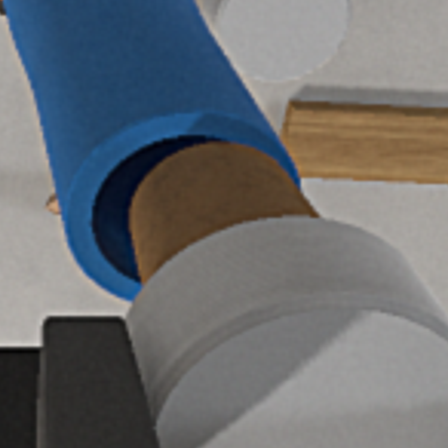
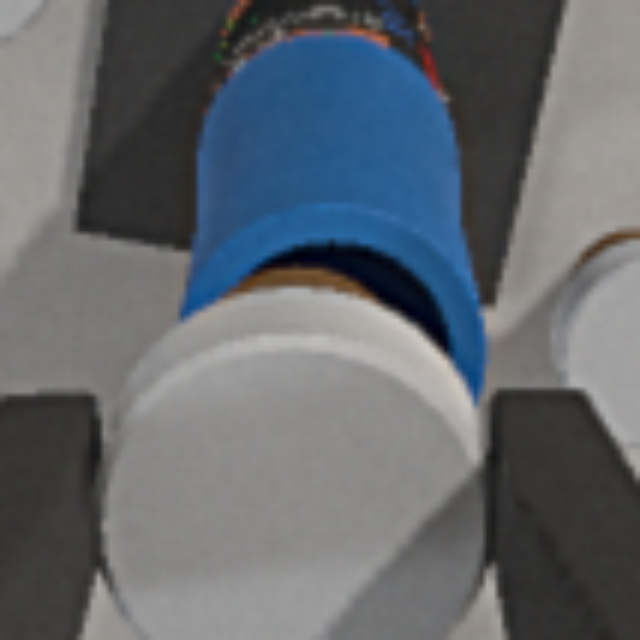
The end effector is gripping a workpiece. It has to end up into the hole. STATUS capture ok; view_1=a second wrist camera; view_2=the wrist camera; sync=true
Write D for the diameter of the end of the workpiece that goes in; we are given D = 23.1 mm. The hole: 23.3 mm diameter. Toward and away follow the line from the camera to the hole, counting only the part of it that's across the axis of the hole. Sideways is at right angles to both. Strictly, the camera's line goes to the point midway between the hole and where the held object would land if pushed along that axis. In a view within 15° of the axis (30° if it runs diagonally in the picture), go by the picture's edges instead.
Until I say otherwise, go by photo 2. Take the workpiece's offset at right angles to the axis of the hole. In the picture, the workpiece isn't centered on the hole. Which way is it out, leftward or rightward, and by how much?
Leftward, 3.3 mm
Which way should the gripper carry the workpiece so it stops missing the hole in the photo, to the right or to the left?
It should carry it to the right.
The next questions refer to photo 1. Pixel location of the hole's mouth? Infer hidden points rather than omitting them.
(182, 214)
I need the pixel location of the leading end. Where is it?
(212, 213)
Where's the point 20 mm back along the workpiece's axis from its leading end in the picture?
(260, 318)
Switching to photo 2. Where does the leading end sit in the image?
(296, 370)
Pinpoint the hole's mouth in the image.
(331, 357)
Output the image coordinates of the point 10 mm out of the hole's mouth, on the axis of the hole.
(331, 393)
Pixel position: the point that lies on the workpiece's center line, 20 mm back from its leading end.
(295, 449)
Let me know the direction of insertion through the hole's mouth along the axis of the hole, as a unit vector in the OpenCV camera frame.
[0.00, -0.39, 0.92]
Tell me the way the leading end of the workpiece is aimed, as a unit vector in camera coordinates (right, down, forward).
[-0.01, -0.40, 0.92]
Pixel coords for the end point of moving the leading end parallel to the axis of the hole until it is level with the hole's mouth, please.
(297, 366)
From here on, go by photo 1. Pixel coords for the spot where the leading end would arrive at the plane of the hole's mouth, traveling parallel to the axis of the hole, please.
(209, 208)
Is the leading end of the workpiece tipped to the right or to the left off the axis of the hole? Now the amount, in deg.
right, 0.1 deg
